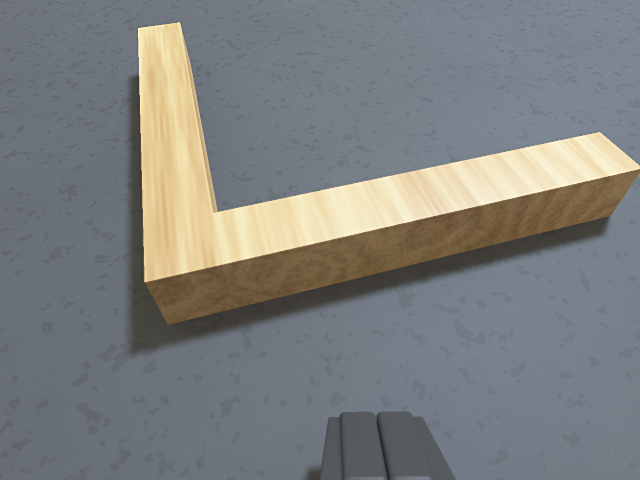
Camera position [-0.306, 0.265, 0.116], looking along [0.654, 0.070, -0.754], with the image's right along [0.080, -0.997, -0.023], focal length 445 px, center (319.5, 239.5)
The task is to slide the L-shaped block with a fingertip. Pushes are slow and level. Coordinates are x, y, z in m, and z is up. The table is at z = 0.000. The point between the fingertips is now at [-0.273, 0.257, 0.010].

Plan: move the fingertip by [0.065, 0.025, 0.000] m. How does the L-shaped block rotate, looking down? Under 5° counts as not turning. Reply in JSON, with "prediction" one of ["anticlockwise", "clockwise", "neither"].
{"prediction": "neither"}

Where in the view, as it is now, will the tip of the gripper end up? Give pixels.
[296, 222]
